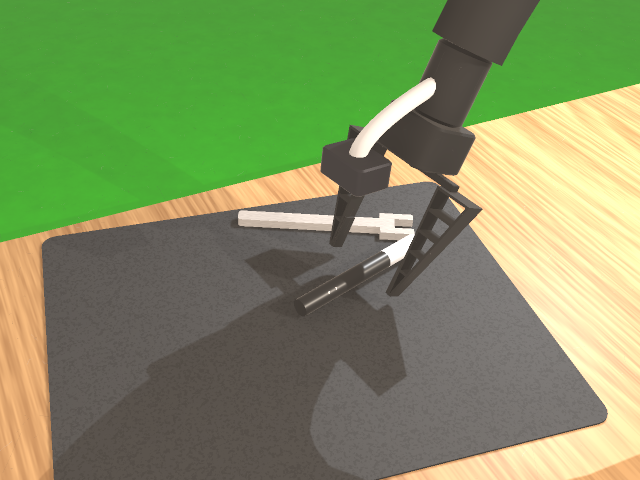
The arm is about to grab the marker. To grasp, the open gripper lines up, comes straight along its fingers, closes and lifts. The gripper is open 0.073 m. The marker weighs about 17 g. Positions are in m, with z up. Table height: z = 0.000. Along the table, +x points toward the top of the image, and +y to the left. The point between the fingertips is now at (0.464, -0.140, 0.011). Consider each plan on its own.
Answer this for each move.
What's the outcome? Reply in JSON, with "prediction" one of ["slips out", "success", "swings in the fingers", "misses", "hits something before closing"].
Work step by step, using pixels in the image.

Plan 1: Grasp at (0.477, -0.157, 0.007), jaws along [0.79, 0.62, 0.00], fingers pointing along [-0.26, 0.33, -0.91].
Open fingertips: (354, 242) and (408, 285)
Their height above the table: 0.007 m
Way in: clear.
The fingers overlap it by 0.012 m from their tips.
Width at the pads: 0.015 m
Once gripped, the pads press on it head-on.
Weight: about 17 g
Center of mass: (360, 272)
The pads can hold that.
Answer: {"prediction": "success"}

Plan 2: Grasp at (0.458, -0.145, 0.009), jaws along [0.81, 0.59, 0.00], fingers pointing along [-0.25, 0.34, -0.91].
Open fingertips: (343, 253) and (395, 298)
Their height above the table: 0.009 m
Way in: clear.
The fingers overlap it by 0.010 m from their tips.
Width at the pads: 0.015 m
Once gripped, the pads press on it head-on.
Weight: about 17 g
Center of mass: (360, 272)
The pads can hold that.
Answer: {"prediction": "success"}

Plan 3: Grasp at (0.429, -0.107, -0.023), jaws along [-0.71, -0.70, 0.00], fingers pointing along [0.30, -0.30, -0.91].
Open fingertips: (294, 302) and (353, 346)
Their height above the table: -0.023 m
Way in: a finger hits the table at (279, 290).
Answer: {"prediction": "hits something before closing"}

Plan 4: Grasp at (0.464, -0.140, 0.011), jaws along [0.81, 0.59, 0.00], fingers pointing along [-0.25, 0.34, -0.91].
Open fingertips: (337, 247) and (389, 292)
Their height above the table: 0.011 m
Way in: clear.
The fingers overlap it by 0.008 m from their tips.
Width at the pads: 0.015 m
Once gripped, the pads press on it about 10° from head-on.
Weight: about 17 g
Center of mass: (360, 272)
The pads can hold that.
Answer: {"prediction": "success"}

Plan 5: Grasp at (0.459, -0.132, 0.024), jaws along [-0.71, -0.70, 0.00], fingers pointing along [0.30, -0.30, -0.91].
Open fingertips: (325, 241) and (386, 282)
Their height above the table: 0.024 m
Way in: clear.
Between the pads: nothing. They close 0.006 m short of it.
Answer: {"prediction": "misses"}

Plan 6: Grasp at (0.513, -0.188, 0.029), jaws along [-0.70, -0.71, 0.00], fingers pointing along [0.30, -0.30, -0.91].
Open fingertips: (383, 203) and (445, 238)
Their height above the table: 0.029 m
Way in: clear.
Between the pads: nothing. They close 0.026 m to the side of it.
Answer: {"prediction": "misses"}
